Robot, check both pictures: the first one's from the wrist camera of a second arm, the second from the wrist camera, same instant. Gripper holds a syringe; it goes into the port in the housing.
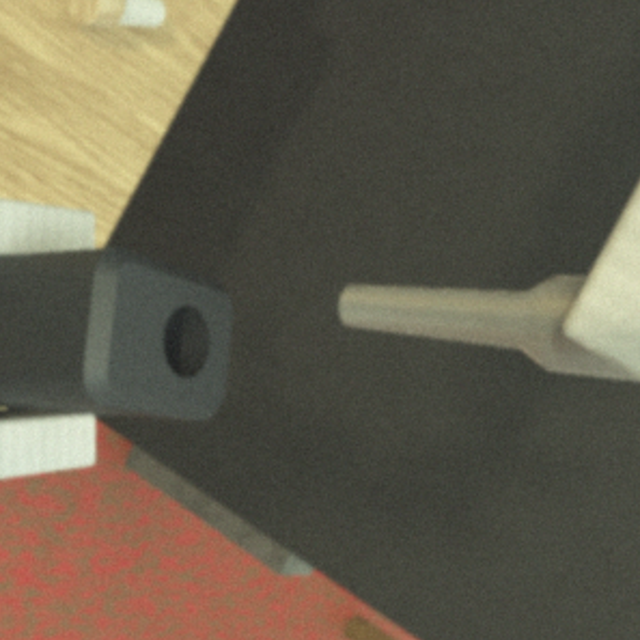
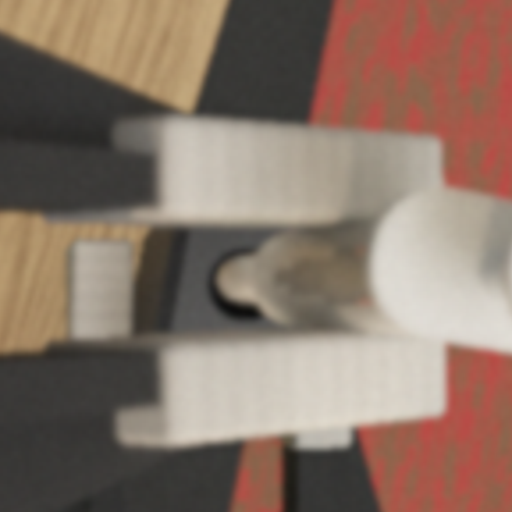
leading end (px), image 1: [350, 305]
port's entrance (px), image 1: [187, 341]
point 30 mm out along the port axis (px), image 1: [401, 342]
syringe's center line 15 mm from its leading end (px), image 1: [473, 316]
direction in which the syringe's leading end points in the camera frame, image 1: [-0.80, -0.09, 0.59]
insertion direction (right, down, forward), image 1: [-0.83, 0.00, 0.56]
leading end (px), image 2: [239, 278]
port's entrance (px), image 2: [245, 285]
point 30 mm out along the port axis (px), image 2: [288, 272]
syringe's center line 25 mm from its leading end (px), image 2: [303, 277]
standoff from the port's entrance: 24 mm
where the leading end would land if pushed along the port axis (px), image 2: [210, 287]
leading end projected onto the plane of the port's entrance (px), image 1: [185, 308]
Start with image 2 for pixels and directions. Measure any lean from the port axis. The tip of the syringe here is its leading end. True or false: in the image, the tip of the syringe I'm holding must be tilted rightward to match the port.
True
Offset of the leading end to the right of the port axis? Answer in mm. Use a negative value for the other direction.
-4
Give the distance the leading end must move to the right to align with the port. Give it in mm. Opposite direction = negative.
+4
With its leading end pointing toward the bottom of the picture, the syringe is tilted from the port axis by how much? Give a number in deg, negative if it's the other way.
-2
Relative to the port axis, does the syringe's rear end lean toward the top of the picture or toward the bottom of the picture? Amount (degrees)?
down, 2 deg
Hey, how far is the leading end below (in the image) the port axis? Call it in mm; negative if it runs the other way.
0
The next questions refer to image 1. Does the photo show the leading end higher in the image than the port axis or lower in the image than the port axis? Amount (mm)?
higher, 4 mm
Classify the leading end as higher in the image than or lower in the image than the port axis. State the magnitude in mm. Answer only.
higher, 4 mm
